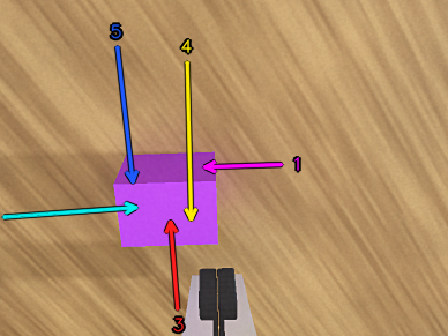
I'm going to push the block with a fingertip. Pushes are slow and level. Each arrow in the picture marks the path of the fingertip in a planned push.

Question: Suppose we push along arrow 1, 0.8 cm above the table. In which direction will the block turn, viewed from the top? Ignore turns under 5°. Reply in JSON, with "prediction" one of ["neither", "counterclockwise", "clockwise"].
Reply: {"prediction": "counterclockwise"}

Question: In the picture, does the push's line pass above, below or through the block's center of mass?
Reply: Above it

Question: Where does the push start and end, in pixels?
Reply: From (281, 164) to (205, 167)
